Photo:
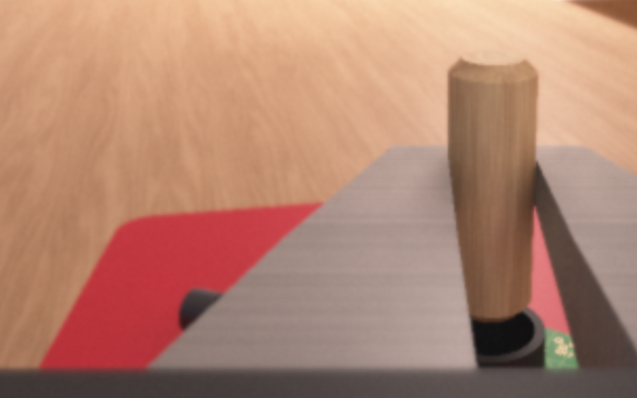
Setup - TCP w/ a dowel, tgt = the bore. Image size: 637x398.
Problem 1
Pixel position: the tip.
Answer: [488, 306]

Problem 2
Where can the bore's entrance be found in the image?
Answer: [489, 327]

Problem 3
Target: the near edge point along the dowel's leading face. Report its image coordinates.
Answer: [488, 322]

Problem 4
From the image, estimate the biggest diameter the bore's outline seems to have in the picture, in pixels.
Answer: 90

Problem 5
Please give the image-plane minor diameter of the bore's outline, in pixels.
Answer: 53

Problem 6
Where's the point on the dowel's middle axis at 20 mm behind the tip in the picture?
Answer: [491, 172]

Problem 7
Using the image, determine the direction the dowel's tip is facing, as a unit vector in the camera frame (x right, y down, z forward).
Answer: [0.00, 0.98, 0.20]

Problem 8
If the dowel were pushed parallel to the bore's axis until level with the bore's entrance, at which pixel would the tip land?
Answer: [489, 324]

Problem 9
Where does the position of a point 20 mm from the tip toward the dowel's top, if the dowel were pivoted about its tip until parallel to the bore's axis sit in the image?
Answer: [485, 173]

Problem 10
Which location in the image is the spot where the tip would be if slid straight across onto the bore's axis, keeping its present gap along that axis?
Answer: [489, 309]
